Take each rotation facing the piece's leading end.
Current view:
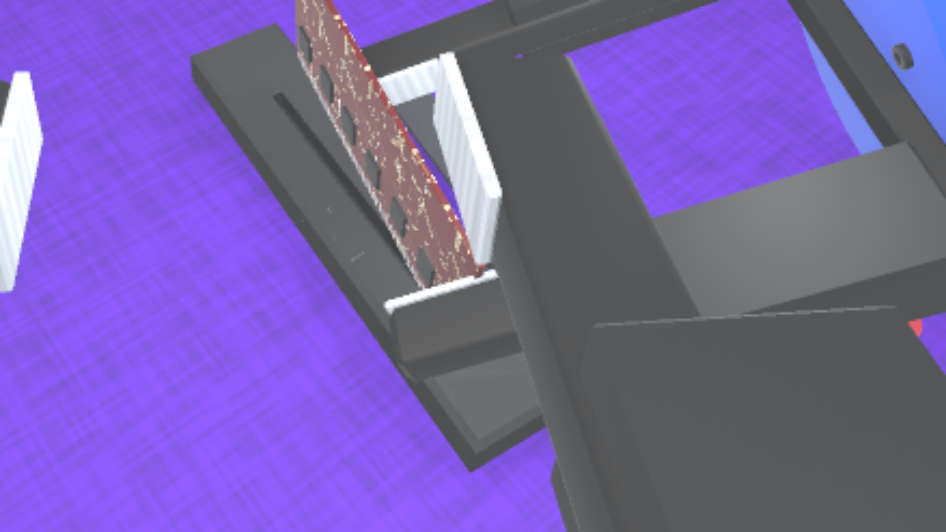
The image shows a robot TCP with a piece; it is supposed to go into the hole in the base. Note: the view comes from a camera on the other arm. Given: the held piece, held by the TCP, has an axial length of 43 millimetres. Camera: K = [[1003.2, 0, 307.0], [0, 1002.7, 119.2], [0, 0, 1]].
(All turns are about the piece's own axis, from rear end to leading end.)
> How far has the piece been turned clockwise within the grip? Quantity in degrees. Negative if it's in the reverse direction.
17
